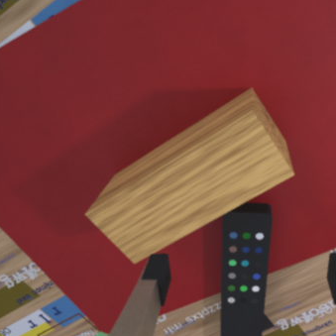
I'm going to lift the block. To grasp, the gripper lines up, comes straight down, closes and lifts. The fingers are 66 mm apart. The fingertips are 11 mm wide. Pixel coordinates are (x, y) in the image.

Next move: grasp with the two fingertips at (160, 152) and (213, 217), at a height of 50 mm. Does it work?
Yes
